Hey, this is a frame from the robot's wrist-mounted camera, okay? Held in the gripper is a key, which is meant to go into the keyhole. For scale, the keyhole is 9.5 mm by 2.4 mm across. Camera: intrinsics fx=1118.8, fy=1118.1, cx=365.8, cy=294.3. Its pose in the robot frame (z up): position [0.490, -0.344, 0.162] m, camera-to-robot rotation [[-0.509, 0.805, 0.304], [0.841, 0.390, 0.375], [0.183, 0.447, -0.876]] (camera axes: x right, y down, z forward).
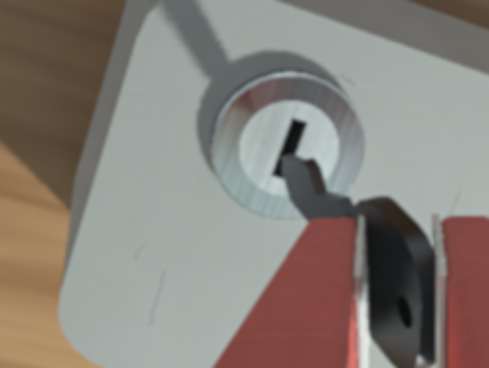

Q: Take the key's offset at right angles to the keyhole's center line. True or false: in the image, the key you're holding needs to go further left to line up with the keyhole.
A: False

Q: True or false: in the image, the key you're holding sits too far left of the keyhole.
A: True

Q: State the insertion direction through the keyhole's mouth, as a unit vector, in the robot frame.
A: [0.00, 0.00, -1.00]

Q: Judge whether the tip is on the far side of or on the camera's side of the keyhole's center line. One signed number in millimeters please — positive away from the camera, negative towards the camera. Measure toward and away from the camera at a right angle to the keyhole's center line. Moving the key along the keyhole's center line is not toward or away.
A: 0.2

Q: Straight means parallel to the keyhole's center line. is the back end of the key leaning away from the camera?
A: yes

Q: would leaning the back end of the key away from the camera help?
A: no

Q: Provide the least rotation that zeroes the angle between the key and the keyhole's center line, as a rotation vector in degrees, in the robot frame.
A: [16, 2, 0]

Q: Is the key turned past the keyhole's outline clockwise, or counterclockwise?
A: counterclockwise

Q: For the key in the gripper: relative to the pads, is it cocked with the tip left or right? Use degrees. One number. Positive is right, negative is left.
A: -26

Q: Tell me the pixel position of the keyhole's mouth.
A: (289, 149)

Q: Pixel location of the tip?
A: (287, 163)

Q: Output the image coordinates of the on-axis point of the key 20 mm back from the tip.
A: (344, 228)

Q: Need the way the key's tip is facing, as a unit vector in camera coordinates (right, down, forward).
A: [-0.42, -0.51, 0.75]

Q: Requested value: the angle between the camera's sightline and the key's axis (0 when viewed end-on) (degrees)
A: 34

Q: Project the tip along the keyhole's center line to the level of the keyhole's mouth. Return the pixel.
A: (283, 152)
